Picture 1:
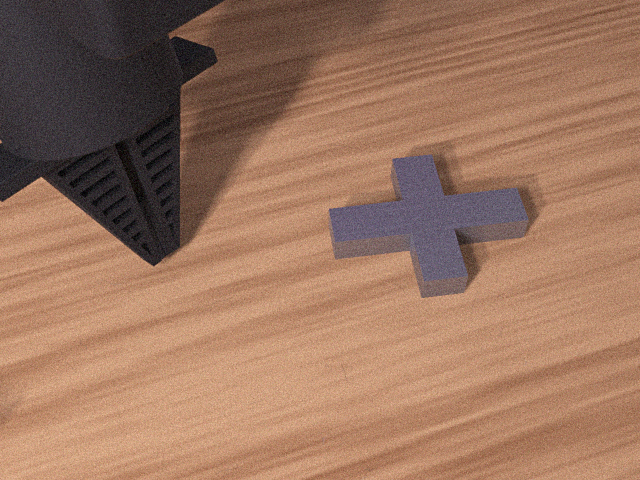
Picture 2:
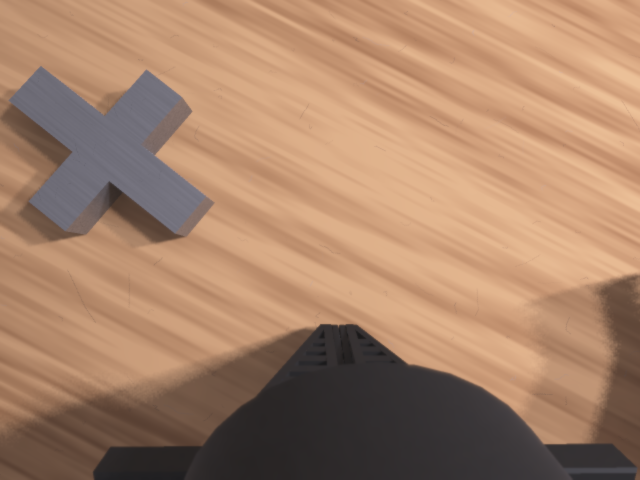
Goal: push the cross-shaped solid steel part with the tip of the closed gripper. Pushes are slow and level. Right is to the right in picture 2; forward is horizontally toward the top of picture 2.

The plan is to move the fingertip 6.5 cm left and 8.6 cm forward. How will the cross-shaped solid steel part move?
It slides, and turns counterclockwise by about 40° (seen from above).

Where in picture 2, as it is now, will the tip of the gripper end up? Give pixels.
[162, 96]

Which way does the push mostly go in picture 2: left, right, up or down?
up

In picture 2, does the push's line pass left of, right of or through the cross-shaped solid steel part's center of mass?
Right of it
